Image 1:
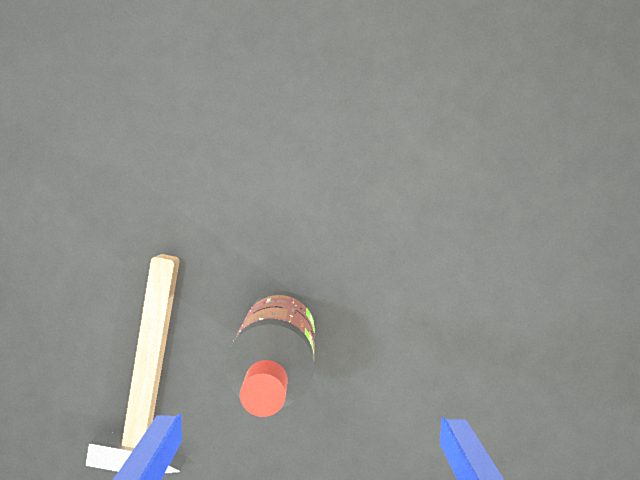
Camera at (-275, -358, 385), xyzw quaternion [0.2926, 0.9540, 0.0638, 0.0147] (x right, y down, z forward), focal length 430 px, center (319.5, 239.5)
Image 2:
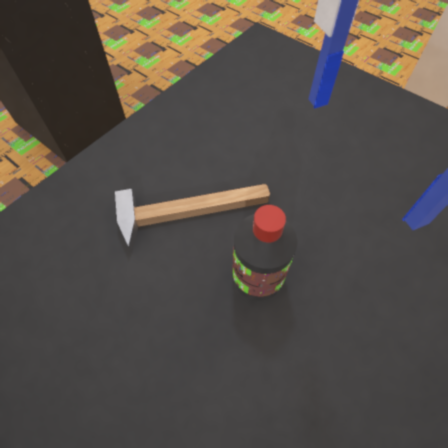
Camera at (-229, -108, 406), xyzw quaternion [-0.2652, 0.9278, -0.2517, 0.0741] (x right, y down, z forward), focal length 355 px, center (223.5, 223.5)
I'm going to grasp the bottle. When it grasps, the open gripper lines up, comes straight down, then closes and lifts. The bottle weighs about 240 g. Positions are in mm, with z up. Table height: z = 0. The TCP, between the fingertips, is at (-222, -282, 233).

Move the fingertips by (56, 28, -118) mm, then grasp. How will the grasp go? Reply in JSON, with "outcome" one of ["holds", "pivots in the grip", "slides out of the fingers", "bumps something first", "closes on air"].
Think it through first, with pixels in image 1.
Open fingertips: (193, 404) and (340, 406)
Their height above the table: 115 mm
Way in: clear.
The fingers overlap it by 21 mm from their tips.
They meet a corner or a slope.
That's too steep for friction to hold.
Answer: {"outcome": "slides out of the fingers"}

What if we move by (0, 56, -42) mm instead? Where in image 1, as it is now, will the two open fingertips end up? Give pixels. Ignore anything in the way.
(276, 466) and (476, 469)

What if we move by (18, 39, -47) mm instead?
(228, 453) and (424, 455)
